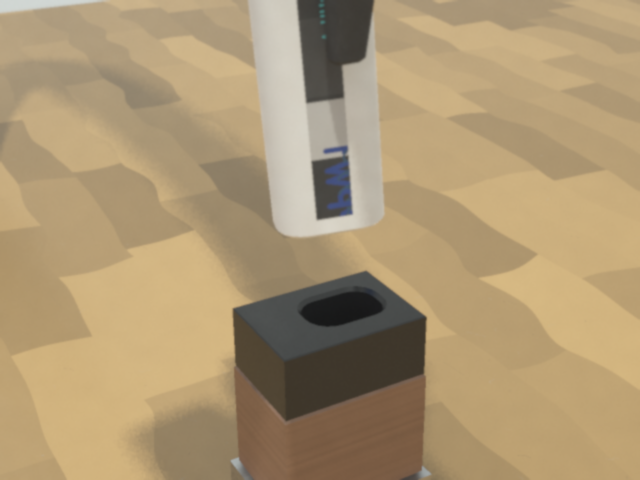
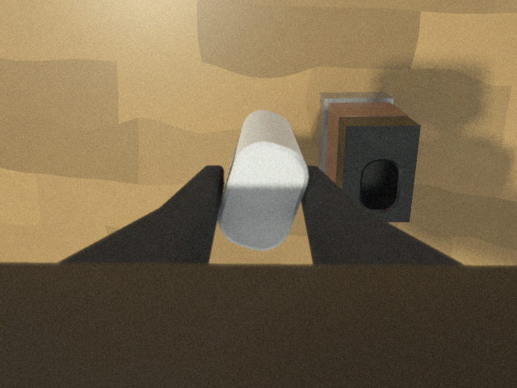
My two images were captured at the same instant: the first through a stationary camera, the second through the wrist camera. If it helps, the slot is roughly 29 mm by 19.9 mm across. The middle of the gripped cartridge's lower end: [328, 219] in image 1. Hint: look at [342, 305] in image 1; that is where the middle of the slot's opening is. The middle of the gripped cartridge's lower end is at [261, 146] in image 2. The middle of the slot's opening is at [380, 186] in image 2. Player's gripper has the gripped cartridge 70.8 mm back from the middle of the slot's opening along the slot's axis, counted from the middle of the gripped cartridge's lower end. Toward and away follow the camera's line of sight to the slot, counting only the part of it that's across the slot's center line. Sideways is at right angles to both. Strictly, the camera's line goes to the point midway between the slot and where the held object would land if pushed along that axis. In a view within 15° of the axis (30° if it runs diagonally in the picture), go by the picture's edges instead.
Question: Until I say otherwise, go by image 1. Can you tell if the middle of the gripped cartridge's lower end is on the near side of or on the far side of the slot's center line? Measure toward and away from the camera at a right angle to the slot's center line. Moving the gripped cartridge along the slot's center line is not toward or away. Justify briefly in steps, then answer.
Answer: Image 1: tip at [328, 219], slot at [342, 305]
Image 2: tip at [261, 146], slot at [380, 186]
Let g be the gap along the axis, d the offset away from image 1's camera, and s the offset to the right in image 1
s ≈ -3.9 mm
In image 1 it looks 21.9 mm out along the axis: 0.86 g + 0.5 d = 21.9
In image 2 it looks -37.2 mm out along the axis: 0.41 g + 0.83 d + 0.37 s = -37.2
Solving: g = 70.9 mm, d = -78.1 mm
=> Near side
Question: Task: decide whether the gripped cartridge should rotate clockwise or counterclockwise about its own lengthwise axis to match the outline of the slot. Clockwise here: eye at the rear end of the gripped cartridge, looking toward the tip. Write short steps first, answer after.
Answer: Across its tip, its midline runs from [278, 227] to [377, 211]
Matched to the slot, that would run from [284, 234] to [371, 204]
So it's rolled about 19° clockwise
=> Counterclockwise
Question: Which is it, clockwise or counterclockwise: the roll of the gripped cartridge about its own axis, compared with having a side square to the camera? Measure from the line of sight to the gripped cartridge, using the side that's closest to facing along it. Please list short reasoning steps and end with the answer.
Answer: Across its tip, its midline runs from [278, 227] to [377, 211]
Square to the camera, that would run from [278, 223] to [379, 214]
So it's rolled about 9° counterclockwise
=> Counterclockwise
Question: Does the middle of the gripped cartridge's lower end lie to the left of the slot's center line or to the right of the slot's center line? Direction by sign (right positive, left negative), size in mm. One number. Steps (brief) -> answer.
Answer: Tip at [328, 219], slot at [342, 305]
Gap along the axis ≈ 70.8 mm
Pushed straight in, it lands at [330, 444]
Its miss has a component of 12.2 px left
Scale that way ≈ 3.13 px/mm
Offset = 12.2 / 3.13 = 3.9 mm
=> -3.9
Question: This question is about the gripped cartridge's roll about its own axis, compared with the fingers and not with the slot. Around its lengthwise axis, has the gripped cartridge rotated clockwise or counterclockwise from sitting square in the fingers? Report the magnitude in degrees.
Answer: 18 degrees clockwise
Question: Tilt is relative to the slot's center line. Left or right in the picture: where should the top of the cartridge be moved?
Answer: Right
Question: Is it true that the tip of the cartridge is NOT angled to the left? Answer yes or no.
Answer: yes
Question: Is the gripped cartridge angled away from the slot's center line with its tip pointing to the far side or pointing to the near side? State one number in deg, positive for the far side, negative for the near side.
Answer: 2
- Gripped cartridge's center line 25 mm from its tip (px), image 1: [320, 127]
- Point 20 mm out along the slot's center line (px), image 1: [342, 255]
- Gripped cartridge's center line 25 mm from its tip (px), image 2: [261, 160]
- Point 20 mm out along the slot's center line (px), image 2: [389, 200]
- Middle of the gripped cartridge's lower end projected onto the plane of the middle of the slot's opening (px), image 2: [261, 110]
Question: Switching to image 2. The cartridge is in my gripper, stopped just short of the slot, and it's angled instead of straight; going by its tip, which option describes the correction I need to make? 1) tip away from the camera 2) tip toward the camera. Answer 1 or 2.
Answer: 2
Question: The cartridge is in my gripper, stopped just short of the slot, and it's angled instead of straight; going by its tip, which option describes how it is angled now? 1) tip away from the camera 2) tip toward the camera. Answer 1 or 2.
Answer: 1
